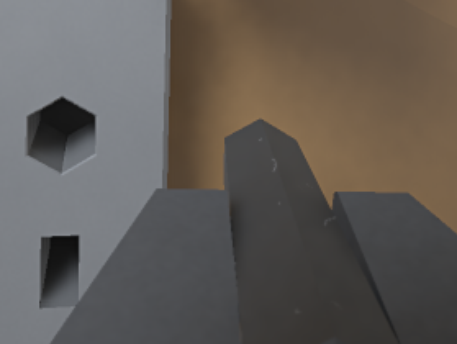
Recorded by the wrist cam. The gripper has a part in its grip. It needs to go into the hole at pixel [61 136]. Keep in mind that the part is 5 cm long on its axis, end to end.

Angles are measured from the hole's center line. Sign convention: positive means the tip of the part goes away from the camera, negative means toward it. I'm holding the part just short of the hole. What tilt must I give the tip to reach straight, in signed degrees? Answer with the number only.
-4

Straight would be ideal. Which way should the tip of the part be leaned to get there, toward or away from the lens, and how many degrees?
Toward the lens, 4°

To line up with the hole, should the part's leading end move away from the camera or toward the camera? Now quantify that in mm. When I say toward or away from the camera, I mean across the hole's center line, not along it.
Toward, 9 mm

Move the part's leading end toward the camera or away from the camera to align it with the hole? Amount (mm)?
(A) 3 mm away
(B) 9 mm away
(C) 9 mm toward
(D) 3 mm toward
C

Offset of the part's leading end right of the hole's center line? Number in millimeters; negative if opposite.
26

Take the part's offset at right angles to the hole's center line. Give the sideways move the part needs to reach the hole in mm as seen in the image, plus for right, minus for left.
-26 mm

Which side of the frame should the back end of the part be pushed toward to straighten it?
Right

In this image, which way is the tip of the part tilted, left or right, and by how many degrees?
Right, 10 degrees

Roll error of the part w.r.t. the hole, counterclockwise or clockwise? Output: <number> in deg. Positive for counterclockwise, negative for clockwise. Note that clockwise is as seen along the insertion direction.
0

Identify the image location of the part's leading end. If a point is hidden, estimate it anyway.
(259, 158)

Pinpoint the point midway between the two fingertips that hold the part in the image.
(277, 222)

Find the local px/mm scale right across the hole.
6.7

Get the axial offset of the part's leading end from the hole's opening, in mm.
12 mm
